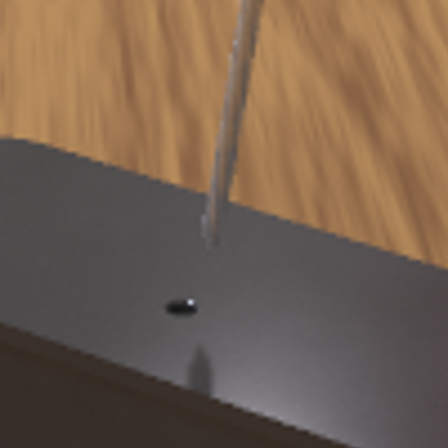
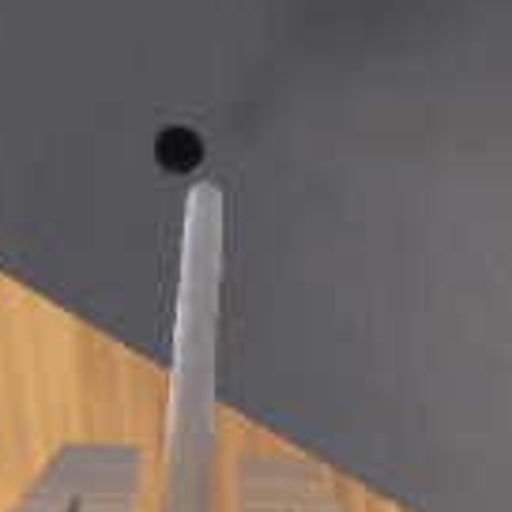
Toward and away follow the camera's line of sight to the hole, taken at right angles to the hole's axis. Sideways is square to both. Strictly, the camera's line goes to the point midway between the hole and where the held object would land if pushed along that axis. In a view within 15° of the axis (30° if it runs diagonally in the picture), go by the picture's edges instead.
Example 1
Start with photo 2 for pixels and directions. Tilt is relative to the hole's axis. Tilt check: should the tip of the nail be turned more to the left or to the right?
right

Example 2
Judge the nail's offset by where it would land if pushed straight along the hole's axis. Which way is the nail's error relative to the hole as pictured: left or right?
Right
